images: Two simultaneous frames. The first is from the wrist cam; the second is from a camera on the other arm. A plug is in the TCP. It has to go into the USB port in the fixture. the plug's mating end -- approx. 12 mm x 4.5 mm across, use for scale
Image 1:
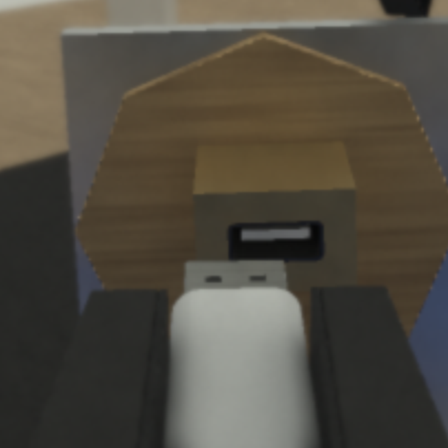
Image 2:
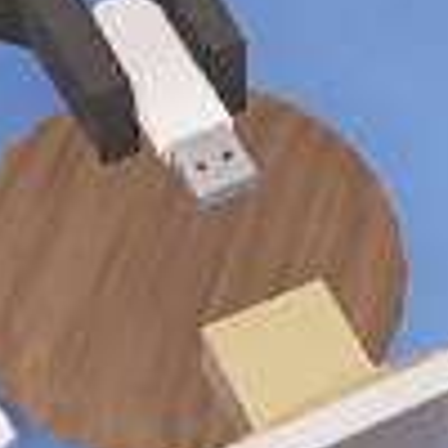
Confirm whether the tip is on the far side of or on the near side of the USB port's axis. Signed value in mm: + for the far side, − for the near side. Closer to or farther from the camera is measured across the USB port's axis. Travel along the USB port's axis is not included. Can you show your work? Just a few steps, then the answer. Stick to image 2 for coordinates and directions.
Image 2: tip at [228, 191], USB port at [260, 324]
Image 1: tip at [234, 277], USB port at [276, 242]
Let g be the gap along the axis, d the offset away from image 2's camera, and s the offset to the right in image 2
s ≈ 6.7 mm
In image 2 it looks 23.6 mm out along the axis: 0.92 g - 0.39 d + 0.01 s = 23.6
In image 1 it looks 3.8 mm out along the axis: 0.35 g + 0.88 d - 0.32 s = 3.8
Solving: g = 24.3 mm, d = -2.9 mm
Final answer: -2.9
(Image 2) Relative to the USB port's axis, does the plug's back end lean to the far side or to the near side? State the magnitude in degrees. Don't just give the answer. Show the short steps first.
Tip at [228, 191]
30 mm back along its center line: [157, 75]
If it were straight, that would be at [159, 71]
The difference has a component of 2.6 px to the far side
At about 3.33 px/mm, that's 2.6 / 3.33 = 0.8 mm
Its back end leans asin(0.8 / 30) = 2° that way, so its tip points to the near side
Final answer: 2° to the far side
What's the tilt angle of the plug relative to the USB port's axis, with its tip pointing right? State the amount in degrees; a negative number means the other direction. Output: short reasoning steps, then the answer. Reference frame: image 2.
Tip at [228, 191]
30 mm back along its center line: [157, 75]
If it were straight, that would be at [159, 71]
The difference has a component of 3.7 px left
At about 5.26 px/mm, that's 3.7 / 5.26 = 0.7 mm
Its back end leans asin(0.7 / 30) = 1° that way, so its tip points right
Final answer: 1
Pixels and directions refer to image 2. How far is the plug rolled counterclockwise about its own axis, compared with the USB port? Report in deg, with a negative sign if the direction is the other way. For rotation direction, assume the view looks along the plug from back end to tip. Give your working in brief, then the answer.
Across its tip, its midline runs from [199, 204] to [258, 179]
Matched to the USB port, that would run from [198, 203] to [258, 179]
So it's rolled about 1° clockwise
Final answer: -1
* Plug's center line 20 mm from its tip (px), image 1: [238, 351]
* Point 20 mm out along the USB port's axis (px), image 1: [280, 297]
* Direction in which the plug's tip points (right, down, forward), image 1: [-0.06, -0.30, 0.95]
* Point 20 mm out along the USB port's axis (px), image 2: [210, 235]
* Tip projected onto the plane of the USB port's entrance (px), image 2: [290, 299]
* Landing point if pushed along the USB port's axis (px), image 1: [234, 212]
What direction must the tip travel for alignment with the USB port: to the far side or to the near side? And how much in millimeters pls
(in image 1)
4.7 mm to the far side
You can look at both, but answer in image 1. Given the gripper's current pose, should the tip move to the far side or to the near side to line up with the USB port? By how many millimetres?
4.7 mm to the far side
